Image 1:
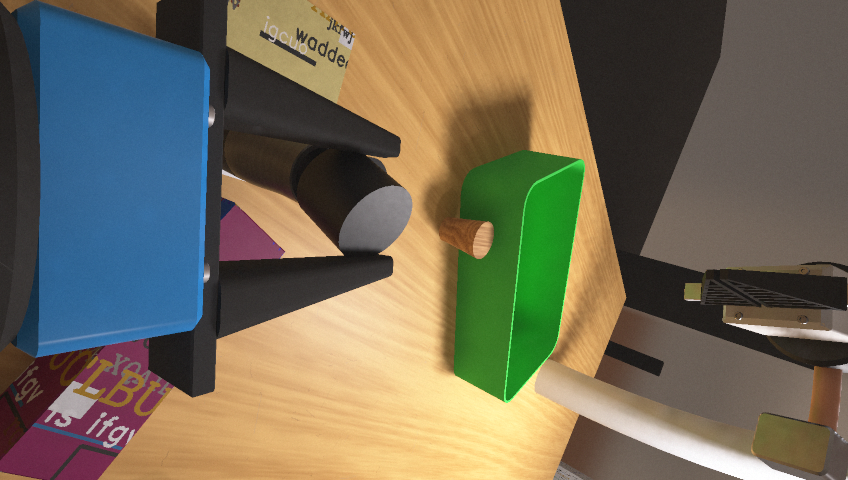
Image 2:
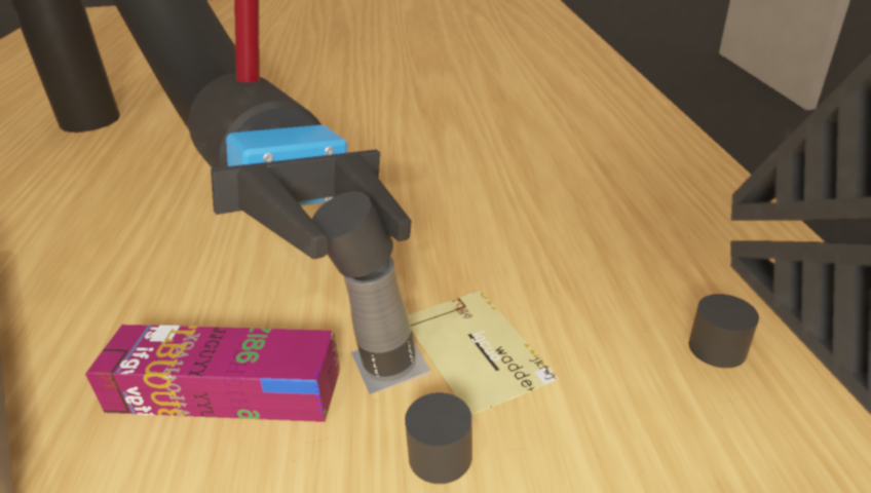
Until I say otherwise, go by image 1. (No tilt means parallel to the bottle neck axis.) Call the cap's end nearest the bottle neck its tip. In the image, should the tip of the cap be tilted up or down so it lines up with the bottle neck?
down
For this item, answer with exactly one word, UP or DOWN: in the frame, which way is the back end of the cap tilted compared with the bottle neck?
DOWN
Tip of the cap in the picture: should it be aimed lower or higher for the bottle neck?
lower
